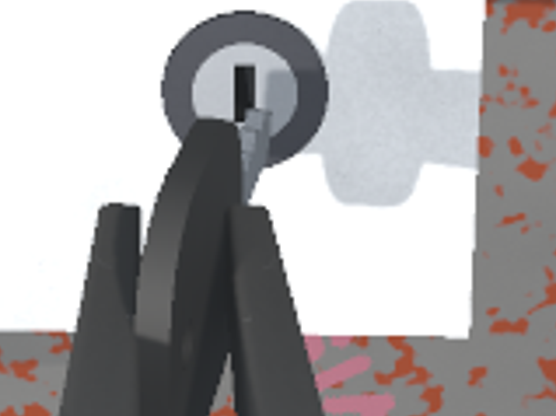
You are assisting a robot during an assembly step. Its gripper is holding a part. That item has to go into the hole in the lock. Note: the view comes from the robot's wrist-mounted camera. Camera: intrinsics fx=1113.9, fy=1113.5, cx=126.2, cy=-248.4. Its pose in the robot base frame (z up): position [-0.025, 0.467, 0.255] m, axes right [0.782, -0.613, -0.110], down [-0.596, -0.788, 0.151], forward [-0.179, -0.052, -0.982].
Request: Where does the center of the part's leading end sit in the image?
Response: (263, 117)
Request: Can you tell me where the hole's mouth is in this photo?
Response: (244, 93)
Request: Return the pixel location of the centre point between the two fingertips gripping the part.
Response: (183, 255)
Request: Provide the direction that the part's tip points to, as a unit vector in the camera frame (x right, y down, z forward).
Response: [0.32, -0.18, 0.93]
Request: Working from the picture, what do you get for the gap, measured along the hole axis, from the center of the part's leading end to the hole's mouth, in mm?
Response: 3 mm
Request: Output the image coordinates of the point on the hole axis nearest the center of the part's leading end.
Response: (246, 105)
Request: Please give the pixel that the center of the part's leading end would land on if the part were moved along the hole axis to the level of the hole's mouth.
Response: (261, 105)
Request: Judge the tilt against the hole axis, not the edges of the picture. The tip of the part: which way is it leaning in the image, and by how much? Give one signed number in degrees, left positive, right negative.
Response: -17°
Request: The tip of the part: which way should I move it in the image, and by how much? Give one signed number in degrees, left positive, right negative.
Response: 17°
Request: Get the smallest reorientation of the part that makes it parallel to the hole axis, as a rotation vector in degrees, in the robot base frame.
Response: [9, 15, 0]
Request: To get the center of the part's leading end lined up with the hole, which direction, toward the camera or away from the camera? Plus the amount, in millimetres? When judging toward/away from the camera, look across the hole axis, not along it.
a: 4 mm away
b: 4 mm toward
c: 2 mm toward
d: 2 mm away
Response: c
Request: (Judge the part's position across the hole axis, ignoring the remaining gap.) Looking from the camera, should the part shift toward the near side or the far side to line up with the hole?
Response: Near side
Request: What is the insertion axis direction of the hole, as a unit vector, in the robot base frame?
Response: [-0.07, 0.05, -1.00]
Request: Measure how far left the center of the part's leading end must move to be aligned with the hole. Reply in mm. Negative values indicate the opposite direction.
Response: 2
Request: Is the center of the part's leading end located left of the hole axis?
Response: No
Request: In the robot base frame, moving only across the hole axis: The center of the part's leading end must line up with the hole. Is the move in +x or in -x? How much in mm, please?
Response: -x, 1 mm
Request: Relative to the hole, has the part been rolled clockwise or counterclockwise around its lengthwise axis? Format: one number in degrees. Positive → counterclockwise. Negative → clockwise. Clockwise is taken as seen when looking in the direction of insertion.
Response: 0
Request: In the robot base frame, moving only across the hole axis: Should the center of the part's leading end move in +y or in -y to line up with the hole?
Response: +y
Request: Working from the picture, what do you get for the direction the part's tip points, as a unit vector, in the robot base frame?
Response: [0.19, -0.10, -0.98]
